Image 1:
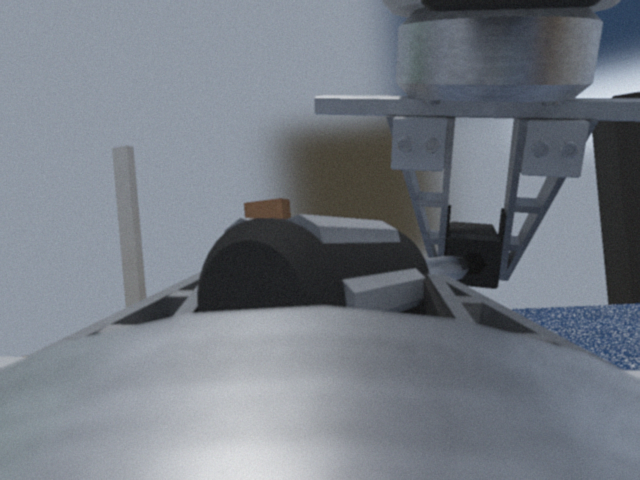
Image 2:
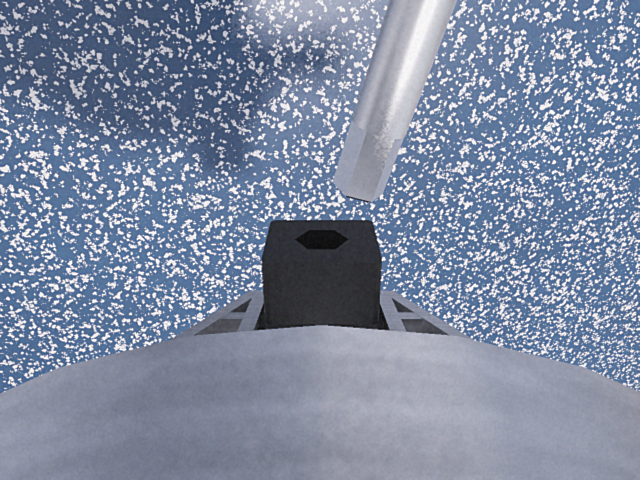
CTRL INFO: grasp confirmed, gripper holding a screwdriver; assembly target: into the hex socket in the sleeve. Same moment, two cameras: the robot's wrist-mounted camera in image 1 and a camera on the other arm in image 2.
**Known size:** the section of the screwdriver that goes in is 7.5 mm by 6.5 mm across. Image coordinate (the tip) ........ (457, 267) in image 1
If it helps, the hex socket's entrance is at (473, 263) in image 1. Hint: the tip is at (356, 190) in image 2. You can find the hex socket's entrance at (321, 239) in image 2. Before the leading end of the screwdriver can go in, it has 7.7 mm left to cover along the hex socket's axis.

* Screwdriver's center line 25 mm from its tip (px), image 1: (433, 271)
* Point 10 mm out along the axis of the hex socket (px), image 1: (474, 270)
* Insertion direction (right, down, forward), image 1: [0.25, -0.18, 0.95]
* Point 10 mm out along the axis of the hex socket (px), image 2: (321, 175)
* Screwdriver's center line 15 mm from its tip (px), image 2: (391, 90)
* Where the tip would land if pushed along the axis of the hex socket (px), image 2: (355, 239)
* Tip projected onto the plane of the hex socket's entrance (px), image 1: (457, 261)
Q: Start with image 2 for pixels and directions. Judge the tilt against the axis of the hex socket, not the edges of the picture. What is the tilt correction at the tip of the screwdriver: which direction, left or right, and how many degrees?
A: Right, 15°
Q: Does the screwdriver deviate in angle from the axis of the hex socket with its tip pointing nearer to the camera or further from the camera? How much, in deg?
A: 8° further
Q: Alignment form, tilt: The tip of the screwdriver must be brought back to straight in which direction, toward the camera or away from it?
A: The tip must be brought back 8° toward the camera.
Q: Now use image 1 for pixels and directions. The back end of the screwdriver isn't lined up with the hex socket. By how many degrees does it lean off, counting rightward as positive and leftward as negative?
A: -15°
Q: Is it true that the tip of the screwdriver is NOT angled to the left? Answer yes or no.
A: yes
